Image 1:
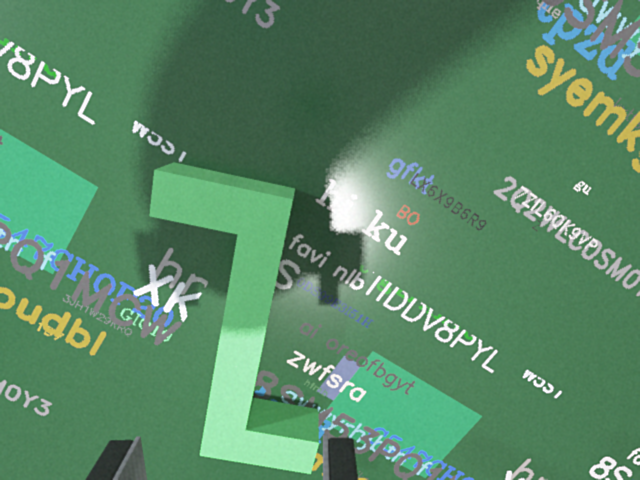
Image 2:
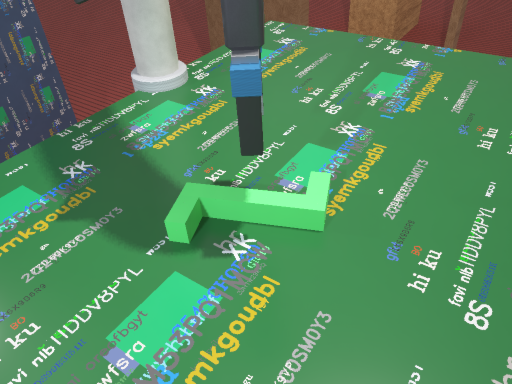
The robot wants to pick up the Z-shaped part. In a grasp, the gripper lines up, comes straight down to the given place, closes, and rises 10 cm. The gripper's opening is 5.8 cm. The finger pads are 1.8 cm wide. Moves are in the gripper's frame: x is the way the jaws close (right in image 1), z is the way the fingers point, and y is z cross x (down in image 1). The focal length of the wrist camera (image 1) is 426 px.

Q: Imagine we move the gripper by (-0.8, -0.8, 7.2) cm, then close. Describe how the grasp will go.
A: It's held firmly, and lifts cleanly.

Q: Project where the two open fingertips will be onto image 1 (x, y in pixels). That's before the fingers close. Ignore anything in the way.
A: (183, 327) and (303, 326)

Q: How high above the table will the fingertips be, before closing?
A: 1.9 cm
